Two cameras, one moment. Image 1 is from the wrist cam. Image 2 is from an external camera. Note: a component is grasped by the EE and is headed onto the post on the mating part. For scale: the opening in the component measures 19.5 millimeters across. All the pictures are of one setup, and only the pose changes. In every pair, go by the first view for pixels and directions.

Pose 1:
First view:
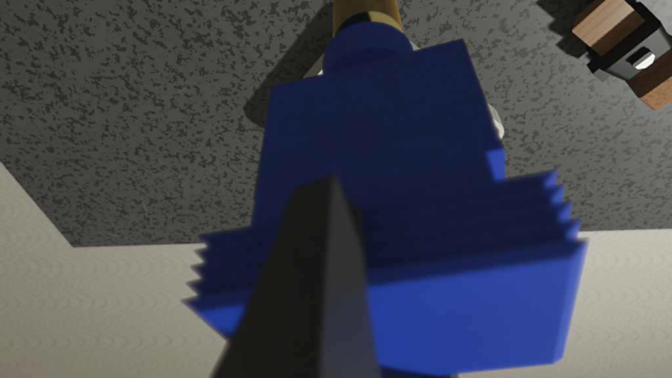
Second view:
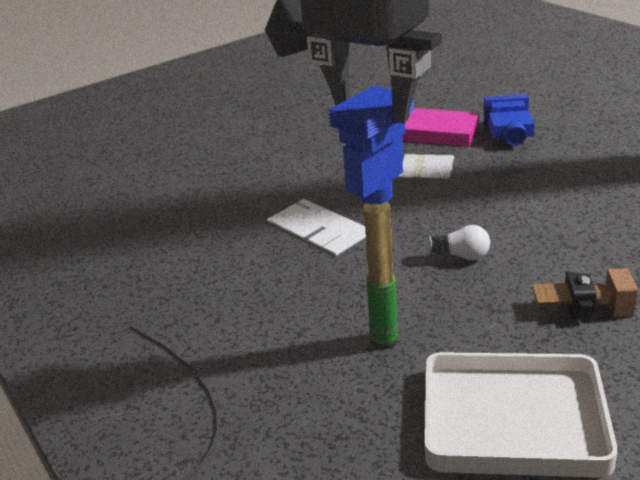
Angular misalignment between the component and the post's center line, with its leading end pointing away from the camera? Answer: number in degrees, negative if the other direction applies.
0
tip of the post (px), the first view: (368, 45)
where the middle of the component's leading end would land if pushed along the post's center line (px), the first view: (366, 46)
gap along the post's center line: 8 mm

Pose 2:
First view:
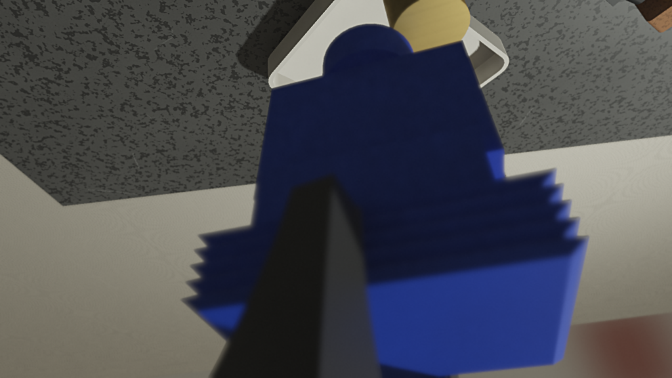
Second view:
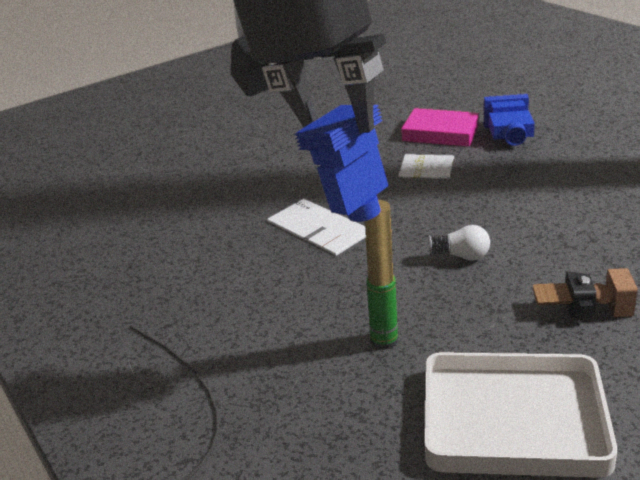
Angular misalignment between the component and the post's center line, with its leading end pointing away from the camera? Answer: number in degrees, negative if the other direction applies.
13
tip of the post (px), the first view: (431, 29)
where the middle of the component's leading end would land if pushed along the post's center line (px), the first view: (366, 57)
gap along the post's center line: 3 mm
